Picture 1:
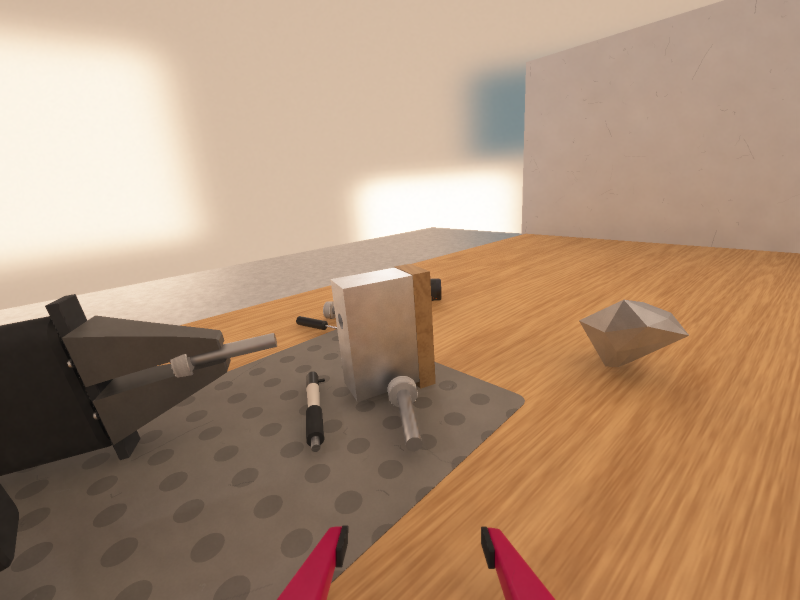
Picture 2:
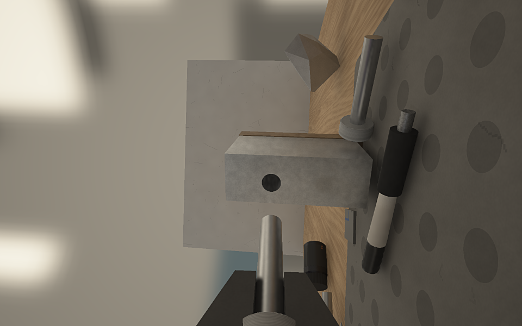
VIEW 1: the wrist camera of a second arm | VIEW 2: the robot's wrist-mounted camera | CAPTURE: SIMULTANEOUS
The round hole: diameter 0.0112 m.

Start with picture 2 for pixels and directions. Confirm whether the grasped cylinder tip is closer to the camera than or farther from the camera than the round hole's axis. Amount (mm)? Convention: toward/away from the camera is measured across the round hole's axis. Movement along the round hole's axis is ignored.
farther, 1.6 mm

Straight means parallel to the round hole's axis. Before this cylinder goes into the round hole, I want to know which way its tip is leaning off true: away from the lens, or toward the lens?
Toward the lens

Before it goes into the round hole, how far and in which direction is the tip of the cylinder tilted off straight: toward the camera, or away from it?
9° toward the camera

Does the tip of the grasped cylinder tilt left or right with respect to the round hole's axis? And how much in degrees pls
left, 5 degrees

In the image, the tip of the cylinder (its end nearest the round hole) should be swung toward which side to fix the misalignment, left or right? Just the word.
right
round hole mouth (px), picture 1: [340, 321]
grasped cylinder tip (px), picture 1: [275, 339]
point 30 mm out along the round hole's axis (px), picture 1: [296, 331]
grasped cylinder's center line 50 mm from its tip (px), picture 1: [191, 359]
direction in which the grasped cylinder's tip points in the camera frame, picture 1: [0.95, -0.21, 0.23]
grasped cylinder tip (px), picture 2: [271, 223]
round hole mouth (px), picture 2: [271, 182]
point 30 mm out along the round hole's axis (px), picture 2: [266, 205]
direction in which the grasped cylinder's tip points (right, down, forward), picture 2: [0.04, -0.45, 0.89]
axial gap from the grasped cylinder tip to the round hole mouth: 43.4 mm
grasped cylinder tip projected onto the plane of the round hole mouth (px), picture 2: [276, 186]
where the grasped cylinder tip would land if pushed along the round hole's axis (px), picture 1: [340, 324]
